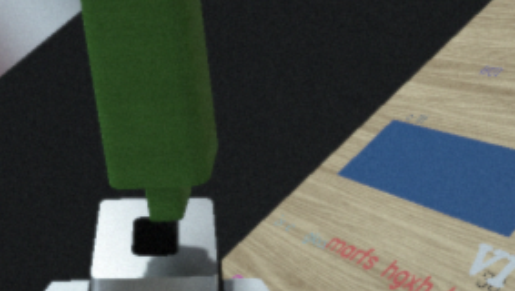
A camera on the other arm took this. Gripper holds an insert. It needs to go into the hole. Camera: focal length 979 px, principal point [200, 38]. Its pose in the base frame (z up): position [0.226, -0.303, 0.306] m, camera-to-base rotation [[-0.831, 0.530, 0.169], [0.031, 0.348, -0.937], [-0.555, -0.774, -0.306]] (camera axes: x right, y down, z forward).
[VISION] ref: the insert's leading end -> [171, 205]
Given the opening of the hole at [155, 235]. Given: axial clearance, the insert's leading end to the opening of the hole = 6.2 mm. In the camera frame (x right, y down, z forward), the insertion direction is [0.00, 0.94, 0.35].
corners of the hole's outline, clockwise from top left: [135, 217], [176, 217], [176, 254], [133, 255]
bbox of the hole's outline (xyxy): [133, 217, 176, 255]
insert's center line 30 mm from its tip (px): [145, 23]
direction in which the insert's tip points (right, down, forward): [0.12, 0.94, 0.31]
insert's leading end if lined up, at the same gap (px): [155, 201]
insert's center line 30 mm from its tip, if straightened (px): [169, 24]
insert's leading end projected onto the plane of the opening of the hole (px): [171, 240]

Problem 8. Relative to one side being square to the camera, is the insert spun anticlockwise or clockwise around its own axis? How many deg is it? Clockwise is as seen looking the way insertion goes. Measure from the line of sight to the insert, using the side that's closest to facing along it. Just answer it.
clockwise, 13 degrees

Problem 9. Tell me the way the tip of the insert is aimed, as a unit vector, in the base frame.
[0.46, 0.04, -0.89]

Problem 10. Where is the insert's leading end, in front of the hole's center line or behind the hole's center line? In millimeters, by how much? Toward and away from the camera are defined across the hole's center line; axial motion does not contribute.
in front, 1.6 mm

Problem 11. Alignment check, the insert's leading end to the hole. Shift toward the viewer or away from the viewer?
away

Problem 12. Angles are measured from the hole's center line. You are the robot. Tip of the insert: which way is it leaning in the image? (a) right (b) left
a

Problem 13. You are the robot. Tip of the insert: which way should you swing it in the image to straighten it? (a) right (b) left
b

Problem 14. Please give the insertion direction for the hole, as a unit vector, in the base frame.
[0.55, 0.00, -0.83]

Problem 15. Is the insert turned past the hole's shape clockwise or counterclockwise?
clockwise

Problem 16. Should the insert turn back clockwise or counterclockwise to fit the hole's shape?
counterclockwise

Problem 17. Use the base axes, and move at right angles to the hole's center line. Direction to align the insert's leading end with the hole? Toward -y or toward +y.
-y

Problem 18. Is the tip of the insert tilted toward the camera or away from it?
toward

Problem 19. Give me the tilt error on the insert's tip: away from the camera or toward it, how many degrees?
Toward the camera, 2°
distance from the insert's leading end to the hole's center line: 3.0 mm
